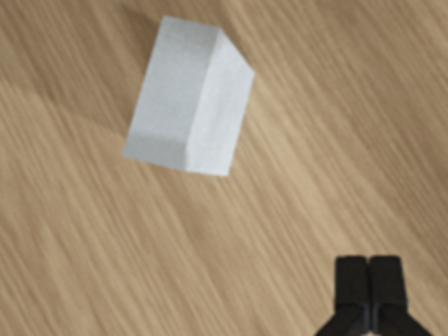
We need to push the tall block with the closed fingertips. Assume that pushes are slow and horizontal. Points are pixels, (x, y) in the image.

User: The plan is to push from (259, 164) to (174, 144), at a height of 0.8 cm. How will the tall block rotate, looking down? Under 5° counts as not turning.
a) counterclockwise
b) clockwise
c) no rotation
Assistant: b
